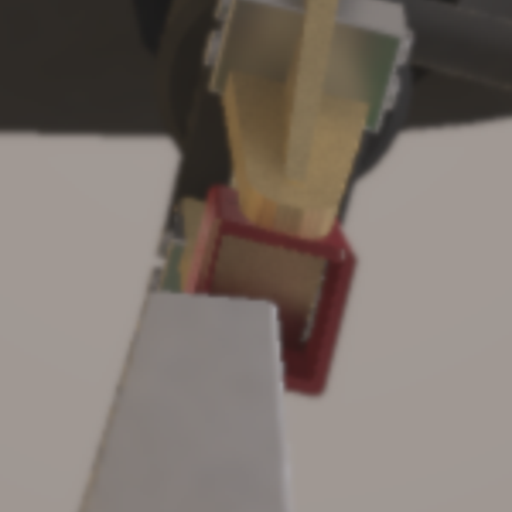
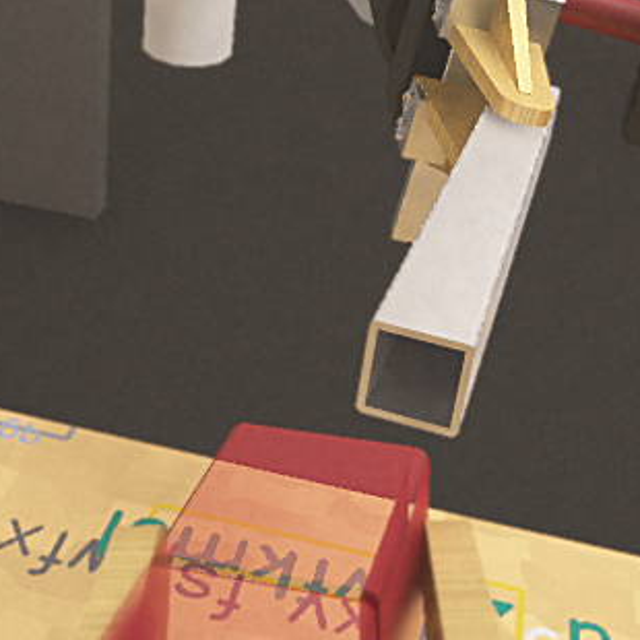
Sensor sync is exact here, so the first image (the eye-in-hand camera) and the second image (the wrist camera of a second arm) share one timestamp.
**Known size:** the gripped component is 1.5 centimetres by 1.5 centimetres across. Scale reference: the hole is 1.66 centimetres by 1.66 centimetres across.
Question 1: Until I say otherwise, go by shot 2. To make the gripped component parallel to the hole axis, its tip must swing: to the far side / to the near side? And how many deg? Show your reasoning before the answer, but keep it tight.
Tip at (414, 379)
50 mm back along its center line: (469, 244)
If it were straight, that would be at (471, 239)
The difference has a component of 5.6 px to the far side
At about 5.04 px/mm, that's 5.6 / 5.04 = 1.1 mm
Its back end leans asin(1.1 / 50) = 1° that way, so its tip points to the near side
Answer: far side, 1°
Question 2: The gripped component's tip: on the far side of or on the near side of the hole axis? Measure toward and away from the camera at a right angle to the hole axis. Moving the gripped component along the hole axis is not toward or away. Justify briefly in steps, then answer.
Tip at (414, 379), hole at (329, 521)
Gap along the axis ≈ 44.6 mm
Pushed straight in, it lands at (327, 589)
Its miss has a component of 62.8 px to the far side
Scale that way ≈ 7.52 px/mm
Offset = 62.8 / 7.52 = 8.4 mm
Answer: far side
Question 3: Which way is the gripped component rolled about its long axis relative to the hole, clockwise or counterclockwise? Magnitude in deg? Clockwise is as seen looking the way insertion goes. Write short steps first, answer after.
Across its tip, its midline runs from (362, 365) to (466, 393)
Matched to the hole, that would run from (362, 372) to (467, 385)
So it's rolled about 9° counterclockwise
Answer: counterclockwise, 9°
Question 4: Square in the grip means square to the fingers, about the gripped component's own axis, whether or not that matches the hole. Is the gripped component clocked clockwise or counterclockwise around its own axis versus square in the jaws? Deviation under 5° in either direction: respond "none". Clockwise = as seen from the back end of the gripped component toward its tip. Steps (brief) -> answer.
Across its tip, its midline runs from (362, 365) to (466, 393)
Square in the fingers, that would run from (364, 359) to (464, 398)
So it's rolled about 7° clockwise
Answer: clockwise
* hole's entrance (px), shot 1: (268, 308)
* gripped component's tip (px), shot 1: (205, 362)
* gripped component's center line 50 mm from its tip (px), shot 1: (192, 480)
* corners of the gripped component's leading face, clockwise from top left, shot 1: (144, 290), (277, 302), (265, 434), (132, 423)
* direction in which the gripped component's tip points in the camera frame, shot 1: [0.00, 0.00, 1.00]
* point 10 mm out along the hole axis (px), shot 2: (354, 466)
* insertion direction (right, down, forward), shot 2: [-0.27, 0.32, -0.91]
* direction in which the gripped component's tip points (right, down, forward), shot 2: [-0.26, 0.30, -0.92]
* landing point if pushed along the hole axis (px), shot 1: (204, 295)
